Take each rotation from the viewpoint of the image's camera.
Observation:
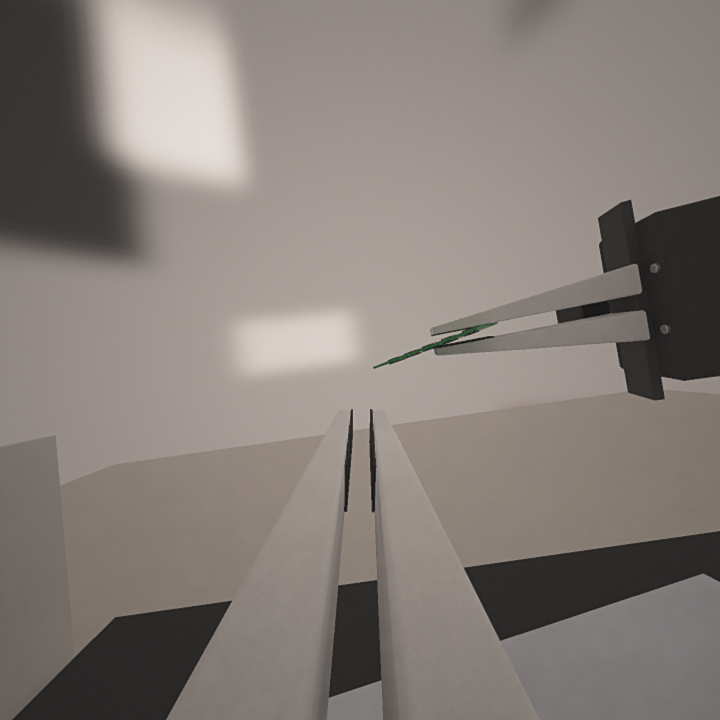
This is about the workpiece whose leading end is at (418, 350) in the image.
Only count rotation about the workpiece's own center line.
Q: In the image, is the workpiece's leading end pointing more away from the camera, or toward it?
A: Toward
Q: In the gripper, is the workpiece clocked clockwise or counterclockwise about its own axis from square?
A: Counterclockwise
